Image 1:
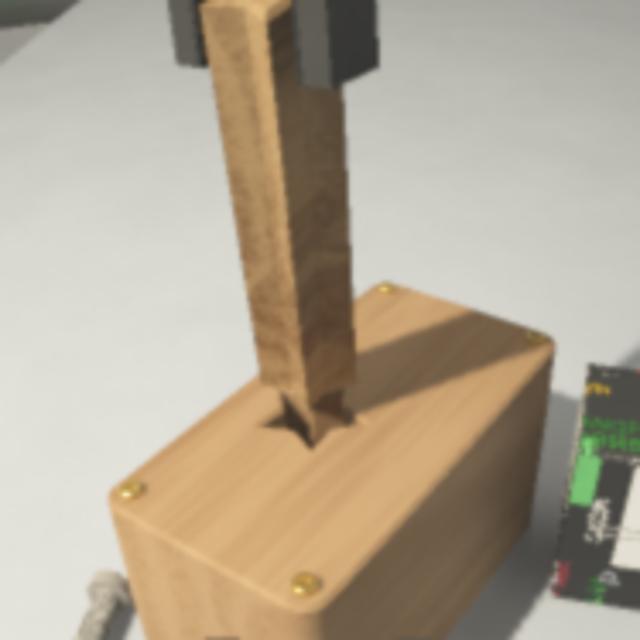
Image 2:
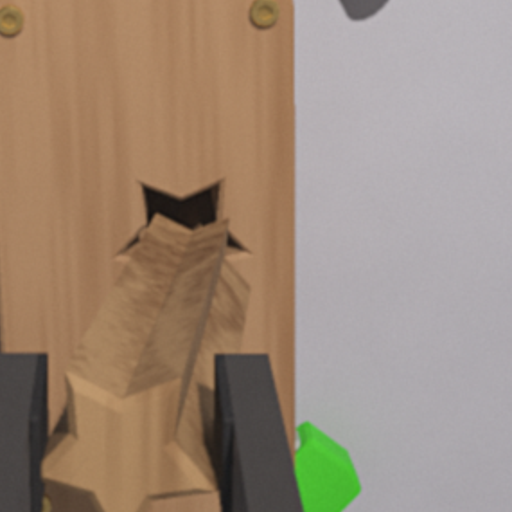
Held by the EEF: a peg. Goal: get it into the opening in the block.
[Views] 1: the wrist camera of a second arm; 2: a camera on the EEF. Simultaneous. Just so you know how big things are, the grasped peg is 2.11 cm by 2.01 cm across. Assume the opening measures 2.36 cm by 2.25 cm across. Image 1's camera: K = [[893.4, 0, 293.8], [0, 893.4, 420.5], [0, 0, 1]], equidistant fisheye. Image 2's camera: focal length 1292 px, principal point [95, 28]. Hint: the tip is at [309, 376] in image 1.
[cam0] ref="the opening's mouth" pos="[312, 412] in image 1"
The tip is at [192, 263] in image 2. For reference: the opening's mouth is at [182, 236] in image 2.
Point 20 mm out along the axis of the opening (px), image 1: [308, 338]
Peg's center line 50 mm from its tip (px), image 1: [291, 197]
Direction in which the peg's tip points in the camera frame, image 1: [0.08, 0.61, 0.79]
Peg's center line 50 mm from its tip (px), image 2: [162, 344]
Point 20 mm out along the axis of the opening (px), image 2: [186, 283]
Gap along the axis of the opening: 8.7 mm
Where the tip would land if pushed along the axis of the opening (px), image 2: [190, 243]
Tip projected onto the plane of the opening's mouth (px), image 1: [311, 406]
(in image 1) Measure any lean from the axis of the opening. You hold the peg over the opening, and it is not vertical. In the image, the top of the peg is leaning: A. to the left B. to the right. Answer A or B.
A
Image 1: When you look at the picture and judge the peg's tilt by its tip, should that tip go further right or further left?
The tip should go further left.
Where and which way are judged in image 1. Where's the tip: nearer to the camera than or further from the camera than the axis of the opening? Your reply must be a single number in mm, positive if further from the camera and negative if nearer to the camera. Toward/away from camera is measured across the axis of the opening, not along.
+2.2
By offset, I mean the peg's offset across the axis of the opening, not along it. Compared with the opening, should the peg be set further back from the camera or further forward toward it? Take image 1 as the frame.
Further forward
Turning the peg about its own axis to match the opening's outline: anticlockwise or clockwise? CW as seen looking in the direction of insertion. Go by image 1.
Anticlockwise
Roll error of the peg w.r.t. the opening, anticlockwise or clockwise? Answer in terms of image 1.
Clockwise
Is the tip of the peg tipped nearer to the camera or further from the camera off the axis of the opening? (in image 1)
Further
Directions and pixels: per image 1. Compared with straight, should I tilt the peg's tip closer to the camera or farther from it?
Closer to the camera.
